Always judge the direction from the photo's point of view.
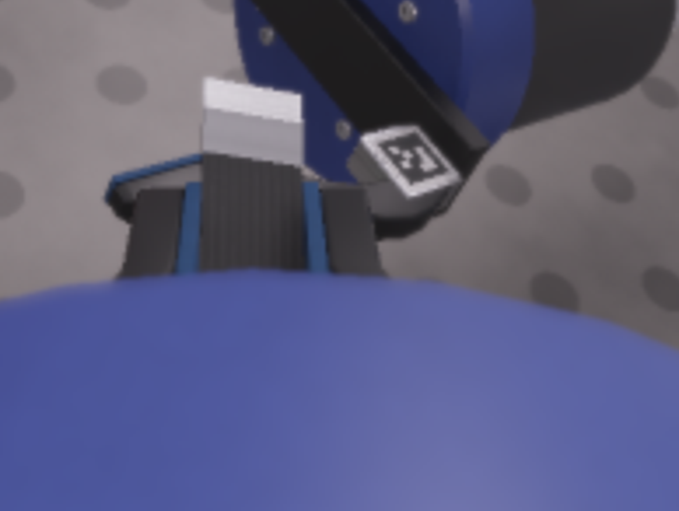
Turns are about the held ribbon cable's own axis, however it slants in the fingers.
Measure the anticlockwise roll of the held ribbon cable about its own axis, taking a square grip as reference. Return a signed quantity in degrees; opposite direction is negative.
-19
